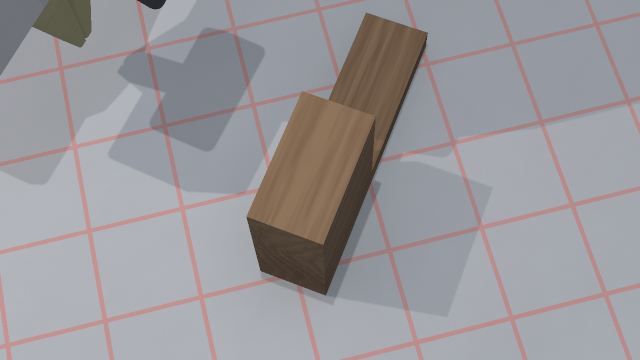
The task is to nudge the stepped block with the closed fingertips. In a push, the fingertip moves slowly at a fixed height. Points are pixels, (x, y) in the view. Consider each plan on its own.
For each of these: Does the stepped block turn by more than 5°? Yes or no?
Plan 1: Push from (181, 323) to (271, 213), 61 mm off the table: No
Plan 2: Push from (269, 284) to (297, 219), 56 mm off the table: No
